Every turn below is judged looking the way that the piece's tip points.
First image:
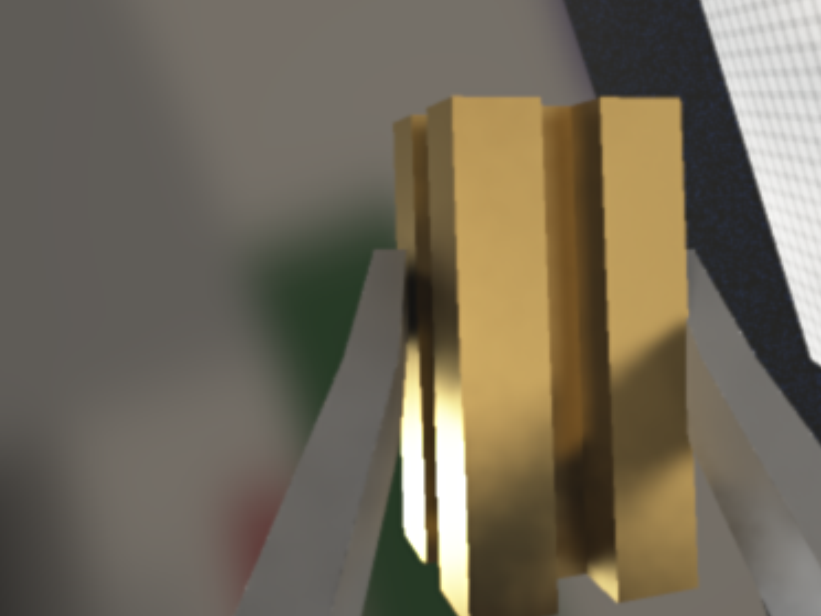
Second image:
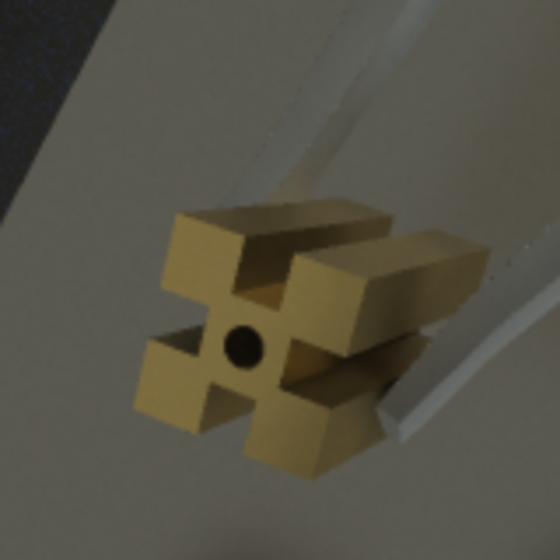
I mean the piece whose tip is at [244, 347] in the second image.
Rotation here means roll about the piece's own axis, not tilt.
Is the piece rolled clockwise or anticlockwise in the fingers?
Clockwise
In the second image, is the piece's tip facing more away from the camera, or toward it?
Toward
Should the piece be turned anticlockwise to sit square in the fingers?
Yes
